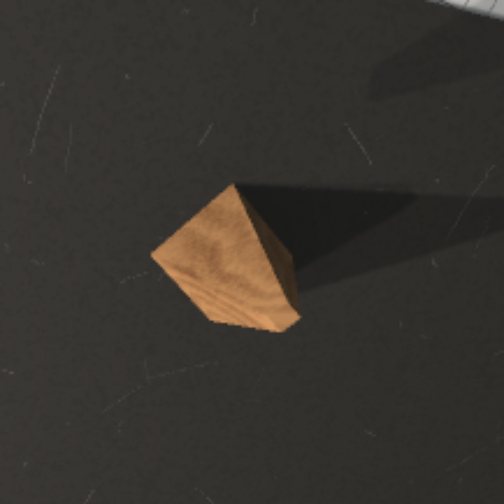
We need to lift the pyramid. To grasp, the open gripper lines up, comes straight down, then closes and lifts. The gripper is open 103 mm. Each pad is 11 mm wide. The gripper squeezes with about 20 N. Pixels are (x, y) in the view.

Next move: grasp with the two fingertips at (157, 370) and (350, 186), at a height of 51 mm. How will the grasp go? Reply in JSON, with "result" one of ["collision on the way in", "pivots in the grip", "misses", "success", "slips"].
{"result": "success"}
